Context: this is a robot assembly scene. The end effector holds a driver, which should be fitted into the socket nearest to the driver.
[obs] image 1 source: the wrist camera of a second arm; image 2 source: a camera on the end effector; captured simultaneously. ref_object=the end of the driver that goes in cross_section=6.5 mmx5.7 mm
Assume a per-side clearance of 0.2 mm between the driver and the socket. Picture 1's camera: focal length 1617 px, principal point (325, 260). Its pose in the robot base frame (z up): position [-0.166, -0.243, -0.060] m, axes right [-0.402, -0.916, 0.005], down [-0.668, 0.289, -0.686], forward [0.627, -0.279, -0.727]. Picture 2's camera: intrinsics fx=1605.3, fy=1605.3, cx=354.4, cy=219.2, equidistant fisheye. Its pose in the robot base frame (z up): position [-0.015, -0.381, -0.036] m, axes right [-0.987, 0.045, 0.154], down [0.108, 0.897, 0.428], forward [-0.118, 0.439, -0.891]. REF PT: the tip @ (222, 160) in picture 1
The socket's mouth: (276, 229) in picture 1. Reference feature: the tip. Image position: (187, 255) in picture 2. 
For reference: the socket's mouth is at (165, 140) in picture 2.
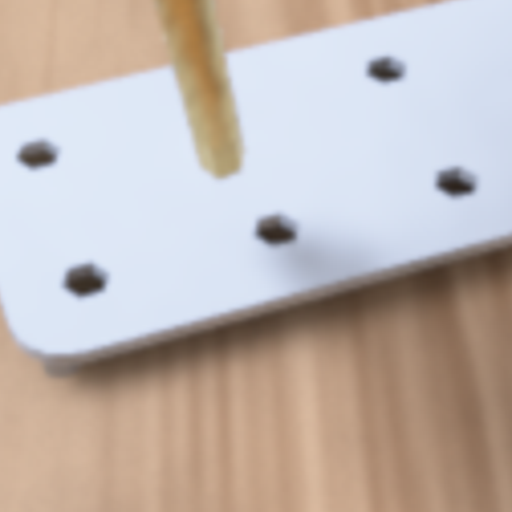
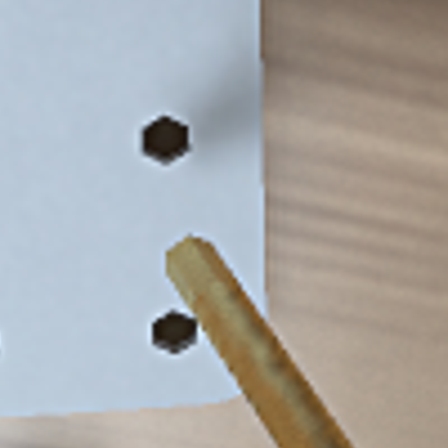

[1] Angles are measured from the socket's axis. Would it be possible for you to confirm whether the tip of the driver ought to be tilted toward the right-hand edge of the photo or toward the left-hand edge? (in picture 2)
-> It ought to be tilted toward the right-hand edge.

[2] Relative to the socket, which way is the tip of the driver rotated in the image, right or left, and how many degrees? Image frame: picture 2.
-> Left, 17 degrees

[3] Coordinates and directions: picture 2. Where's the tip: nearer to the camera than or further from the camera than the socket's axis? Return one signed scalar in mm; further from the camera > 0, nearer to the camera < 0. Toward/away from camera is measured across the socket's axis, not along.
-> 7.8

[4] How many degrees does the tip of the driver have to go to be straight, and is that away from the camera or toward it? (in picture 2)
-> 12°, away from the camera

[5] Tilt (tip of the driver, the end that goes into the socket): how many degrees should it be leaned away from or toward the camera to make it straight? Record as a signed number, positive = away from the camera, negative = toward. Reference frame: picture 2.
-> 12°
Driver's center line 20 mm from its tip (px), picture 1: (205, 86)
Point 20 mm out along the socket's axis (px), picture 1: (274, 124)
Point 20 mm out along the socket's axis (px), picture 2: (173, 206)
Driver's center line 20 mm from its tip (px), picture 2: (254, 356)
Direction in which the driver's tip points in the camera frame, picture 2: [-0.45, -0.54, 0.71]
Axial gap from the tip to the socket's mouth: 17.3 mm
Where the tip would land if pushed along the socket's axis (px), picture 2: (179, 195)
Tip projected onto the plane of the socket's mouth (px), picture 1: (228, 250)

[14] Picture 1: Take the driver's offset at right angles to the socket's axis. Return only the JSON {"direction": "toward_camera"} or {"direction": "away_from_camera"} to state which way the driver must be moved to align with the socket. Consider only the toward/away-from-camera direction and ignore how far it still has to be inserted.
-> {"direction": "away_from_camera"}

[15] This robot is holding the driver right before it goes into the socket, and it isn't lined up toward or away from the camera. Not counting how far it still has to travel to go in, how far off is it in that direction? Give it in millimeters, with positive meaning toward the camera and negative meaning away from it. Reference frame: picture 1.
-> +3.7 mm
